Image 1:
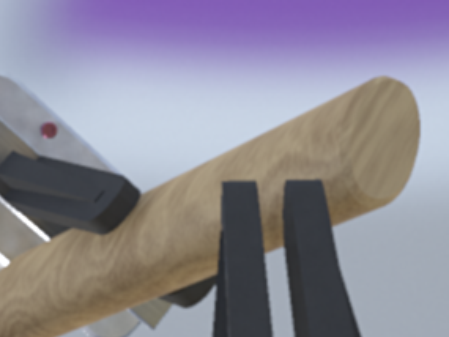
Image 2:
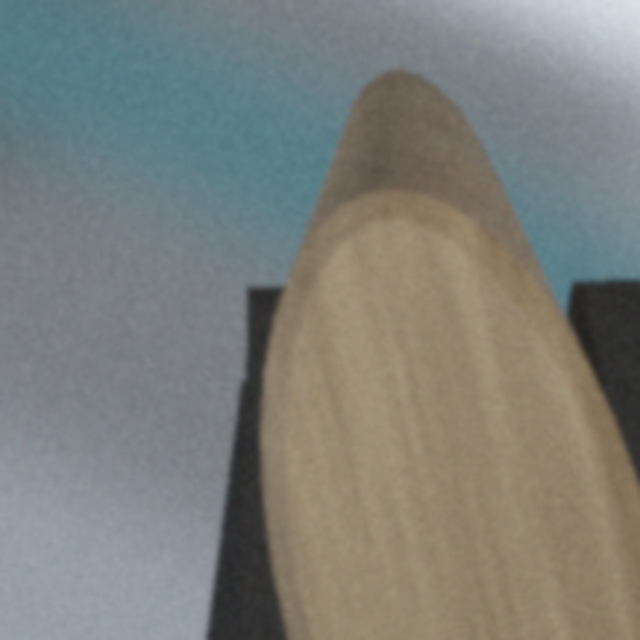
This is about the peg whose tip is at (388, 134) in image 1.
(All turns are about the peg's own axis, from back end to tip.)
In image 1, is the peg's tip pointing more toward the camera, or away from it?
Toward
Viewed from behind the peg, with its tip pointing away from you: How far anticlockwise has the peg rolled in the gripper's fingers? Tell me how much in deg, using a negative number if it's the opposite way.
13.2
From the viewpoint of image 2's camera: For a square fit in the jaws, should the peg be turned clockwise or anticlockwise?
Clockwise
